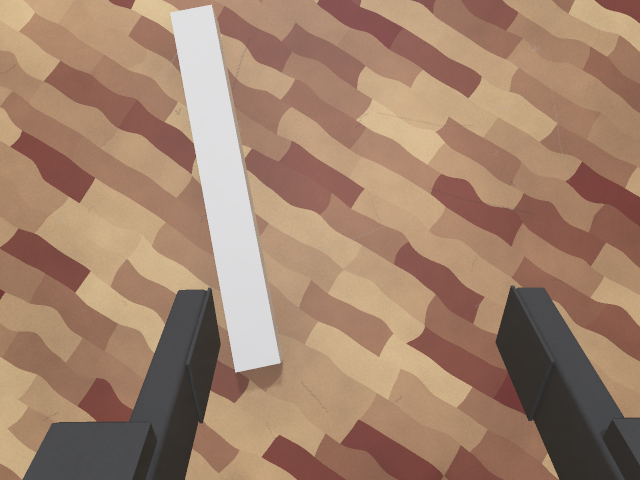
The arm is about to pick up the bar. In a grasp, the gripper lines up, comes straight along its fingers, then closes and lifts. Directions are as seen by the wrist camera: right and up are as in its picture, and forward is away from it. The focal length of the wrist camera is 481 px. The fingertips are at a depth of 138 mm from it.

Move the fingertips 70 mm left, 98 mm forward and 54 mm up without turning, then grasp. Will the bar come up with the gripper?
Yes

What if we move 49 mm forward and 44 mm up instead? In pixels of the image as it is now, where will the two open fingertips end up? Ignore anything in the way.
(243, 183) and (455, 182)

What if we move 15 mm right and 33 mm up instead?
(269, 199) and (555, 198)
